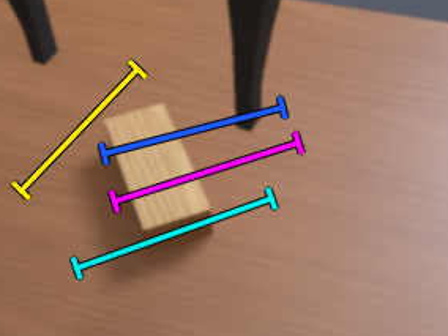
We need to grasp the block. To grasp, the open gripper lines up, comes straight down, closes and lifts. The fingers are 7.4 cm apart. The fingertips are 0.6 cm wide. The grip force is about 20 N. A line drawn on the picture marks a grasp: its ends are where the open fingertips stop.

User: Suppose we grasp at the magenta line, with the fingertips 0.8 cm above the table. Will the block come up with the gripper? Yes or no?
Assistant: Yes
